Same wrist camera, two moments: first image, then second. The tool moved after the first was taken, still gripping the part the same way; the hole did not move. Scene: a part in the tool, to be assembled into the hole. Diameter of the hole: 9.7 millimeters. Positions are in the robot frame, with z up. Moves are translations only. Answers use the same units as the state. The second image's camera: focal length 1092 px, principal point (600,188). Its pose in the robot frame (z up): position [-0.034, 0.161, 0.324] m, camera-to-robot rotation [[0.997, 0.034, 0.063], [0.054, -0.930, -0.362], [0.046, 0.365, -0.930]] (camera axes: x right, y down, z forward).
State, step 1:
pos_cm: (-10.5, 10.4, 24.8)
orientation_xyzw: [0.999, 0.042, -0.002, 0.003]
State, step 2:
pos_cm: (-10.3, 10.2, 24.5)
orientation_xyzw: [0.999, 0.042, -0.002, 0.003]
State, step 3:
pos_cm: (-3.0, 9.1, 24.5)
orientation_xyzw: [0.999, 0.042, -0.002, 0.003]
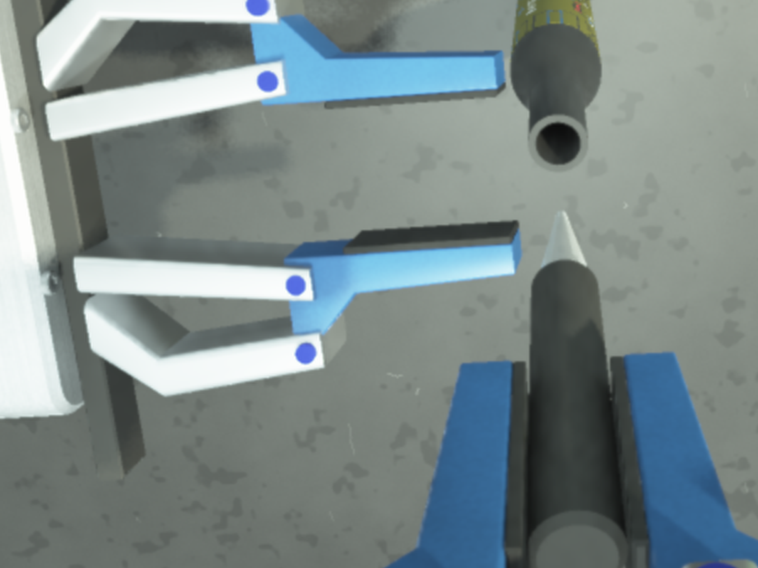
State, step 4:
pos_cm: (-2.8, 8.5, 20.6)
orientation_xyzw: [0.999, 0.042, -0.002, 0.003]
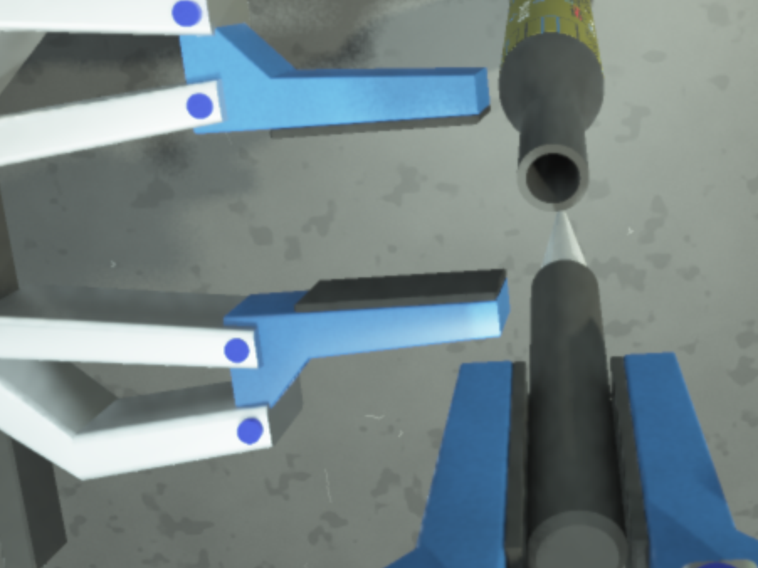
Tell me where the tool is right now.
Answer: (-2.8, 8.5, 20.6)
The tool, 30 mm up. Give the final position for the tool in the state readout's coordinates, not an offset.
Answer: (-2.8, 8.5, 23.6)
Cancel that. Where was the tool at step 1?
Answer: (-10.5, 10.4, 24.8)
